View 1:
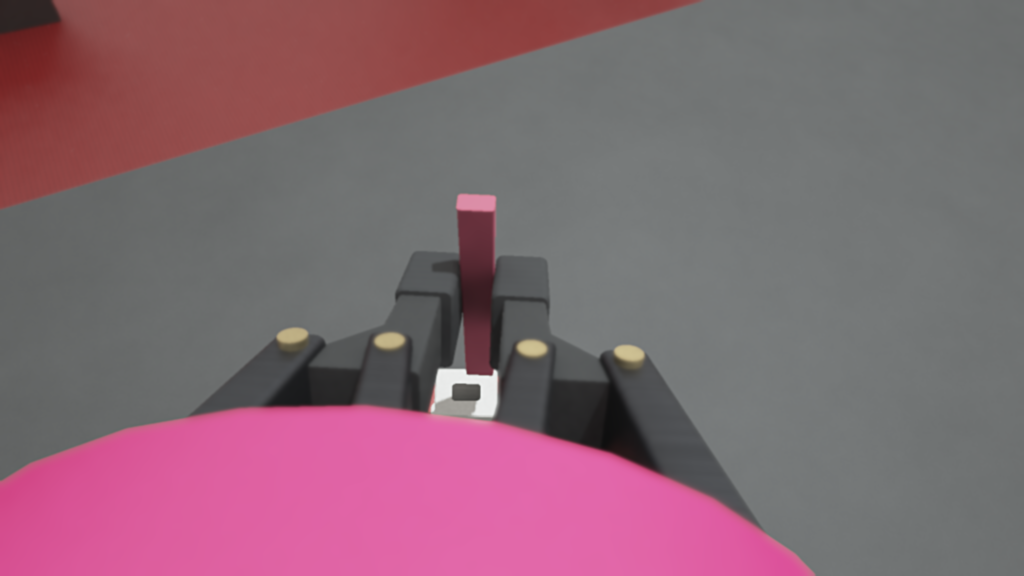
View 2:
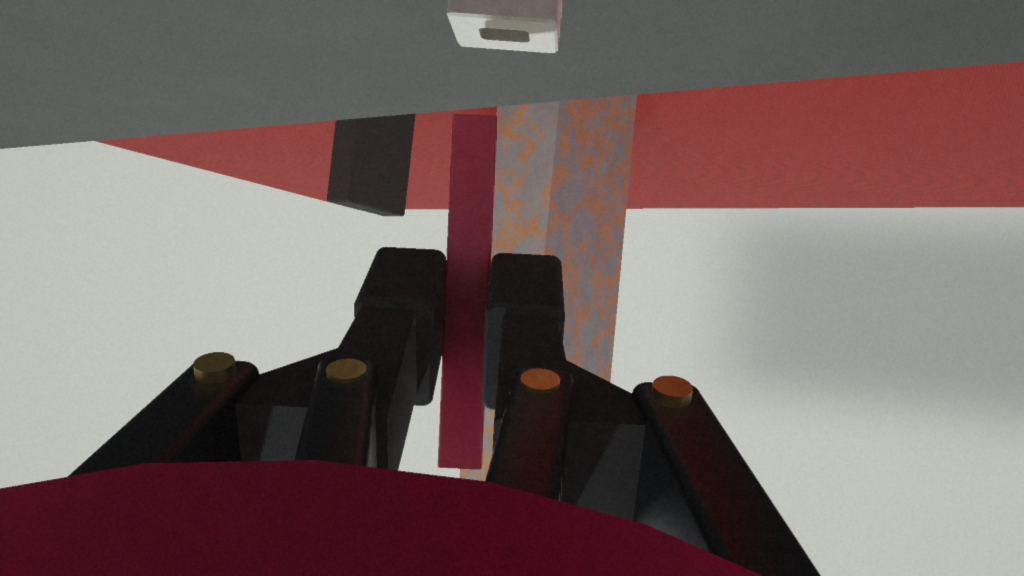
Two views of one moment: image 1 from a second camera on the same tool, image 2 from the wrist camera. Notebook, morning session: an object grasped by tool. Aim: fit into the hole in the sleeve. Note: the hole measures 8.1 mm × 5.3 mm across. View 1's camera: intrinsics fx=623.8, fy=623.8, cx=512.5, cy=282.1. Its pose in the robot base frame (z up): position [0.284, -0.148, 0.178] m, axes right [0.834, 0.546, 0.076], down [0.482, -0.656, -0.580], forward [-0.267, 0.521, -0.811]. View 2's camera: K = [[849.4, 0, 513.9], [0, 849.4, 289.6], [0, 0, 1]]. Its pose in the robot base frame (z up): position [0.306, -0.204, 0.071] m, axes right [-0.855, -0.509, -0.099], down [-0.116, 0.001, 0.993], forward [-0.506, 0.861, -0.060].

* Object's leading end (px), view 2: (475, 116)
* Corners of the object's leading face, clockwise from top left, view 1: (467, 361), (494, 362), (493, 376), (465, 375)
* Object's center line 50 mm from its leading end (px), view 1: (476, 226)
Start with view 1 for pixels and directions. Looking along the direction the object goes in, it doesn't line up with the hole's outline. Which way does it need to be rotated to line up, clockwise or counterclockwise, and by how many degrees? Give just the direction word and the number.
counterclockwise 4
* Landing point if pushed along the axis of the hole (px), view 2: (483, 33)
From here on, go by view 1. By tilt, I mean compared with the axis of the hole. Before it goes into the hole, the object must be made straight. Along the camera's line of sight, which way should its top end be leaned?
Toward the camera
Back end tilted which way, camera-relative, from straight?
Away from the camera.
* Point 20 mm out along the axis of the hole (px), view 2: (491, 158)
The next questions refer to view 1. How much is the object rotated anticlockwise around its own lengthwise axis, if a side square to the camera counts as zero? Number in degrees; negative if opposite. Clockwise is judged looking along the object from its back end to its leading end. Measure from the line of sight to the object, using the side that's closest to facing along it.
-5
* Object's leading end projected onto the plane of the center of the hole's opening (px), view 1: (478, 391)
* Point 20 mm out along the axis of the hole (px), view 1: (467, 356)
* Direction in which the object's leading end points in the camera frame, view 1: [-0.03, 0.66, 0.75]
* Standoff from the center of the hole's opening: 1.35 cm
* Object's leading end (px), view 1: (480, 368)
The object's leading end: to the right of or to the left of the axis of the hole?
Right
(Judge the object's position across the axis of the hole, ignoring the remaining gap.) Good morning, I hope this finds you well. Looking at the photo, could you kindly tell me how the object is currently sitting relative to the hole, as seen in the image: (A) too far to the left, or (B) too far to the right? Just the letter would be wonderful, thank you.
B
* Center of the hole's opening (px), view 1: (466, 392)
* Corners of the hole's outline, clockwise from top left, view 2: (477, 27), (528, 31), (530, 43), (481, 39)
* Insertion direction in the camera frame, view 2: [0.10, -0.99, 0.06]
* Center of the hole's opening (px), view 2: (504, 35)
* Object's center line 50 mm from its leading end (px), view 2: (461, 427)
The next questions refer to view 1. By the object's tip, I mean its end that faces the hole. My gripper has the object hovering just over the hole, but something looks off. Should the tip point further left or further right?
Further left.
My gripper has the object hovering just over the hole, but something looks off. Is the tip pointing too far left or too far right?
Too far right.
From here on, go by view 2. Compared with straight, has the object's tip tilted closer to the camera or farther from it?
Closer to the camera.
